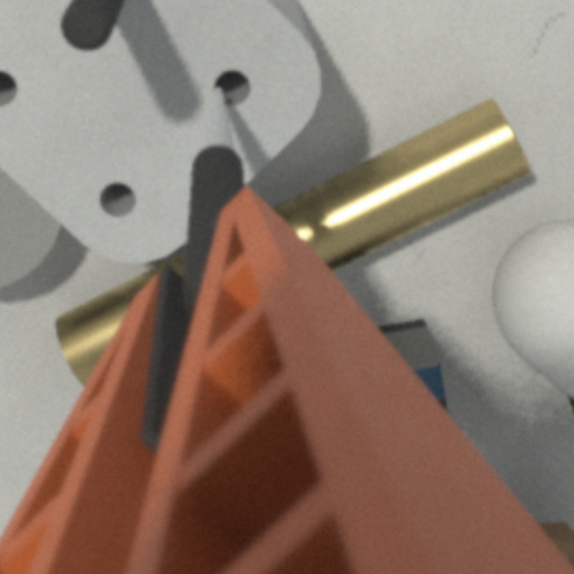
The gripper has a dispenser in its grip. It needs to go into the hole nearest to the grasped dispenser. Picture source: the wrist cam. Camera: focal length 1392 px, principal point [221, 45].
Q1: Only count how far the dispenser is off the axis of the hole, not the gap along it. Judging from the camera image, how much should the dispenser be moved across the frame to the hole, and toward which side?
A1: 2.1 mm toward the right
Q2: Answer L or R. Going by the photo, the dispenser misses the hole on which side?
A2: L
